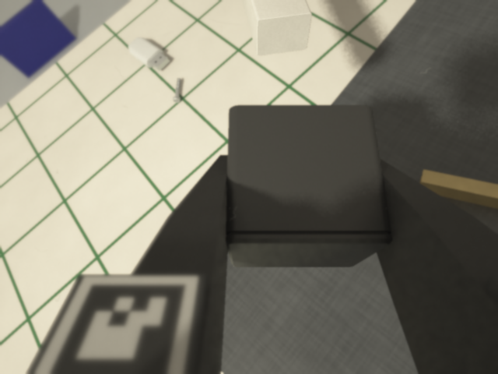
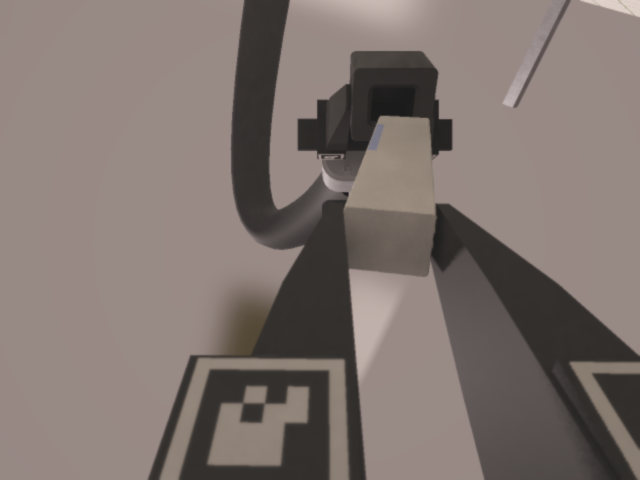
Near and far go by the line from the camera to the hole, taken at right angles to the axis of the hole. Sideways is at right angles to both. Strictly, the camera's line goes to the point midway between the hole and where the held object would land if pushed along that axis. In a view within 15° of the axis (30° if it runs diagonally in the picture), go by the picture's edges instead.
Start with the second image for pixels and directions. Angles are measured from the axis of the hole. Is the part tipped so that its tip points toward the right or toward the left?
Its tip points toward the right.

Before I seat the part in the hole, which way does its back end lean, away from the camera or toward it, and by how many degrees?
Toward the camera, by 10.8 degrees.

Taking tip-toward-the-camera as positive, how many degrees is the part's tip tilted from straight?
-10.8 degrees

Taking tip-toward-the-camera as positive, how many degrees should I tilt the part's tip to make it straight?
10.8 degrees

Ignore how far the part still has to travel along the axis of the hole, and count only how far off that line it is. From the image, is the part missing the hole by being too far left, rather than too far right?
Yes

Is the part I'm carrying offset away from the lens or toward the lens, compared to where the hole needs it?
It's offset toward the lens.

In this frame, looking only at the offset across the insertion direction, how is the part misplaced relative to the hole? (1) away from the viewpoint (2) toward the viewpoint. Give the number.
2
